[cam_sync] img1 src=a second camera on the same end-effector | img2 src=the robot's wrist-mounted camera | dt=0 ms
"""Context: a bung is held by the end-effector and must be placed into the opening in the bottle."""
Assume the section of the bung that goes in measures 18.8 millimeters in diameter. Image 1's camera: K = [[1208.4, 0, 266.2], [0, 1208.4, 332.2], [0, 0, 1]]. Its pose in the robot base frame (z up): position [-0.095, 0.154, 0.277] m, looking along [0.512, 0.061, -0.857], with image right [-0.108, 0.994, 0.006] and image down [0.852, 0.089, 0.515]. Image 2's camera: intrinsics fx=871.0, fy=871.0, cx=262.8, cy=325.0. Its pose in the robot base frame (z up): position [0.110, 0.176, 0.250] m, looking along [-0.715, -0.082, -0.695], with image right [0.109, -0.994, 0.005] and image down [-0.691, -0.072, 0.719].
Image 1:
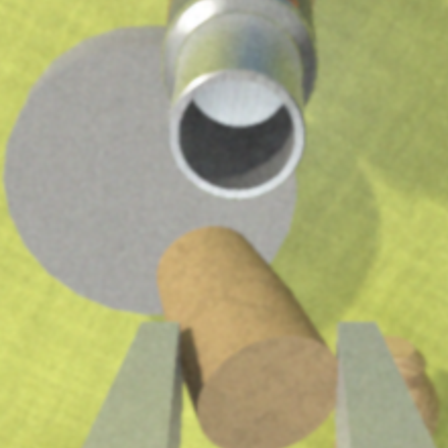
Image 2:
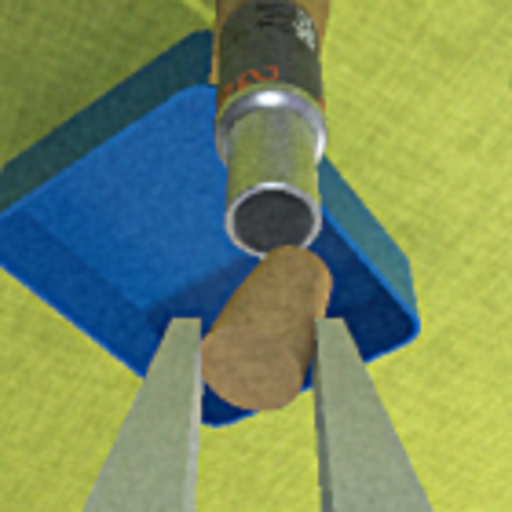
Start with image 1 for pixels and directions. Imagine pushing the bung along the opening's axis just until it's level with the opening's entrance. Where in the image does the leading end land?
(212, 189)
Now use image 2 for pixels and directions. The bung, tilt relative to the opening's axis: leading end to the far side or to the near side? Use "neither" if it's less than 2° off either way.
Far side
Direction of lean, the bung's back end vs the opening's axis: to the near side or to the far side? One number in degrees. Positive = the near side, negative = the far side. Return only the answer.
8
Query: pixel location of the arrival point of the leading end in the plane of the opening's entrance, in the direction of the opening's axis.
(291, 190)
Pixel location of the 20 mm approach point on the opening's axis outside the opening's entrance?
(273, 280)
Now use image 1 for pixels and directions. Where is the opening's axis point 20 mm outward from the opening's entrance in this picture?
(234, 186)
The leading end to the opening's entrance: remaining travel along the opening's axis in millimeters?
29.0 mm
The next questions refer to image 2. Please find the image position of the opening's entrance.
(272, 222)
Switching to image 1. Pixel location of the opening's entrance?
(236, 136)
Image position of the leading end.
(206, 270)
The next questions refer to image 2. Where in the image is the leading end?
(295, 277)
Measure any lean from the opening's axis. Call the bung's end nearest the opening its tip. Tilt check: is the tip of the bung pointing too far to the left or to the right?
right
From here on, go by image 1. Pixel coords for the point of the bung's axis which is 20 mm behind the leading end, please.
(247, 351)
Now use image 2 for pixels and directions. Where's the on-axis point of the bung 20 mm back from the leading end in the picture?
(265, 336)
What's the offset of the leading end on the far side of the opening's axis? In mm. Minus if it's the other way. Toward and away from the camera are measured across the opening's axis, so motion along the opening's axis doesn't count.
-9.2
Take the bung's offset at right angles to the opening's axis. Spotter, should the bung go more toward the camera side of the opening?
No
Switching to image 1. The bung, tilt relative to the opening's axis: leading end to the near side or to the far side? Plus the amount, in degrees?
6° to the near side
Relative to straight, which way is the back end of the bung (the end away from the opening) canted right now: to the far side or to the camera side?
Far side
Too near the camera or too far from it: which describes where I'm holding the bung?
Too far from it.
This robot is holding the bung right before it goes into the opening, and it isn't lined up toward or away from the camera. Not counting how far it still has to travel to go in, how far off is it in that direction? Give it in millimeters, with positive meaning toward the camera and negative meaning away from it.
-9.6 mm
